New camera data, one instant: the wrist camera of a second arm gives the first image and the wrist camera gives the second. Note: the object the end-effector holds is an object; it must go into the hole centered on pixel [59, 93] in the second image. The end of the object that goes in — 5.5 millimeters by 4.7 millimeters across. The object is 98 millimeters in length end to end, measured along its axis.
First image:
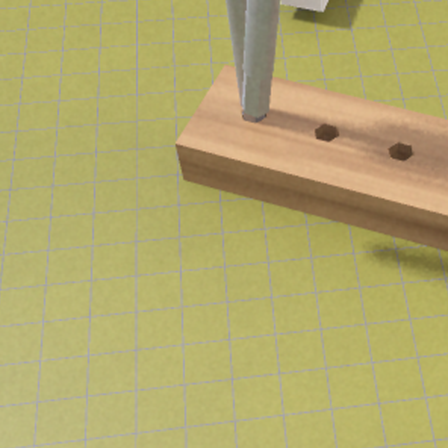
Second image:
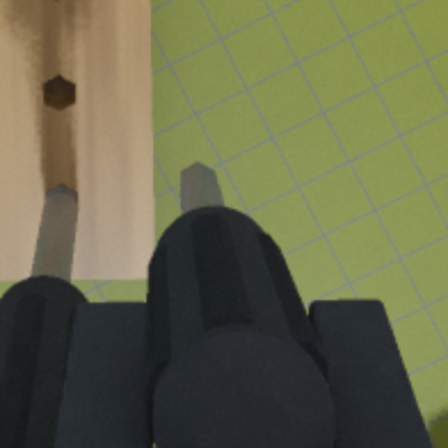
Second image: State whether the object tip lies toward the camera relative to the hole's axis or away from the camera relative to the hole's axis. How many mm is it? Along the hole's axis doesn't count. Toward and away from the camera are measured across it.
away, 5.6 mm
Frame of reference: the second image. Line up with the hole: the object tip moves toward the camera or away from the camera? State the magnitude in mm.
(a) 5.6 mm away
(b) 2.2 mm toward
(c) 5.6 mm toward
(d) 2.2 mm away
c
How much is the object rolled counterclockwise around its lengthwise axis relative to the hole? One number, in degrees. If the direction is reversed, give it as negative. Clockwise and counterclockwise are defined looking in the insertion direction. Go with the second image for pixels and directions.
0
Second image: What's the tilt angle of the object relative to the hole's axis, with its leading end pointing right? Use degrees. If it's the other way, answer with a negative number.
1
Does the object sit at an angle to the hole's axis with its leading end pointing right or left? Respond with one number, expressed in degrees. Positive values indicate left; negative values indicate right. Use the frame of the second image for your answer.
-1
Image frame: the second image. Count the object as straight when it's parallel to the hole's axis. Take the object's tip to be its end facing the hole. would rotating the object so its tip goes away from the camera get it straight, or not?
no
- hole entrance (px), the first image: [326, 132]
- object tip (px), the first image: [255, 108]
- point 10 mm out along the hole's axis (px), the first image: [325, 98]
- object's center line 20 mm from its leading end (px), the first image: [261, 25]
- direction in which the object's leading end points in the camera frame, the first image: [-0.18, 0.52, 0.84]
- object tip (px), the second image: [197, 180]
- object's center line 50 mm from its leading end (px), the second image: [214, 266]
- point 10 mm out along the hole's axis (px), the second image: [55, 111]
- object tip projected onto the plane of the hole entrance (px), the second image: [190, 131]
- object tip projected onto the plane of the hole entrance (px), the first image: [265, 189]
